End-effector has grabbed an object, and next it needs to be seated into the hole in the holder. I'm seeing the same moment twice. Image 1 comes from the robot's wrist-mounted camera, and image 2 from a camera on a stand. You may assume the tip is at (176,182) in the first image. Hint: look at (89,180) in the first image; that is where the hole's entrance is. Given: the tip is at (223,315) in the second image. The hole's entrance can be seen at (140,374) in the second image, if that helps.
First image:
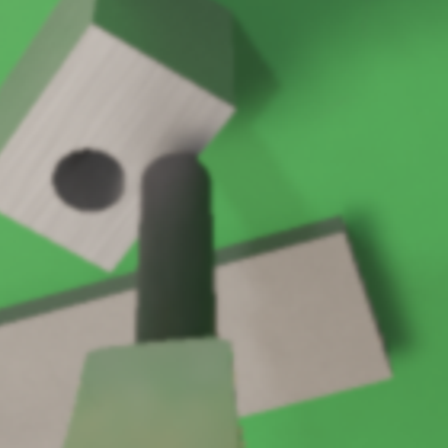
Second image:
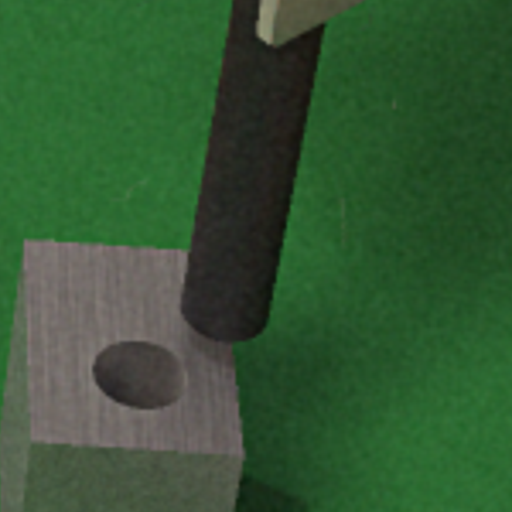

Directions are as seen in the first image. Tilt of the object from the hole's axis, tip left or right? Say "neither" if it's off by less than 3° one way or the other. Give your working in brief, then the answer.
Tip at (176,182)
30 mm back along its center line: (176,303)
If it were straight, that would be at (172,304)
The difference has a component of 3.9 px right
At about 7.97 px/mm, that's 3.9 / 7.97 = 0.5 mm
Its tail end leans asin(0.5 / 30) = 1° that way, so its tip points left
Final answer: neither
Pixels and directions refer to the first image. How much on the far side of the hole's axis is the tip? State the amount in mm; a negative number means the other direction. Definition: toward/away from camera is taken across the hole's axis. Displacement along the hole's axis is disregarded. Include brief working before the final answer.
The first image: tip at (176,182), hole at (89,180)
The second image: tip at (223,315), hole at (140,374)
Let g be the gap along the axis, d the offset away from the first image's camera, and s the offset to the right in the first image
s ≈ 12.4 mm
In the first image it looks -1.3 mm out along the axis: 0.51 g + 0.86 d - 0.04 s = -1.3
In the second image it looks 8.2 mm out along the axis: 0.72 g - 0.54 d + 0.42 s = 8.2
Solving: g = 2.4 mm, d = -2.4 mm
Final answer: -2.4
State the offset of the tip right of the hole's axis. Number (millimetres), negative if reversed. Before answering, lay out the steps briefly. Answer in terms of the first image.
Tip at (176,182), hole at (89,180)
Gap along the axis ≈ 2.4 mm
Pushed straight in, it lands at (176,173)
Its miss has a component of 86.5 px right
Scale that way ≈ 6.98 px/mm
Offset = 86.5 / 6.98 = 12.4 mm
Final answer: 12.4
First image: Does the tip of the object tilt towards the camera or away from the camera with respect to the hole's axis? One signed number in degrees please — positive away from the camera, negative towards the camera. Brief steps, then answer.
If it were straight, the object would be seen about 31° from end-on
It's seen about 30° from end-on
Its tail end leans 31 - 30 = 1° towards the camera, so its tip points away from the camera
Final answer: 1
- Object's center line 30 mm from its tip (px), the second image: (260,112)
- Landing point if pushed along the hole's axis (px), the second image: (220,330)
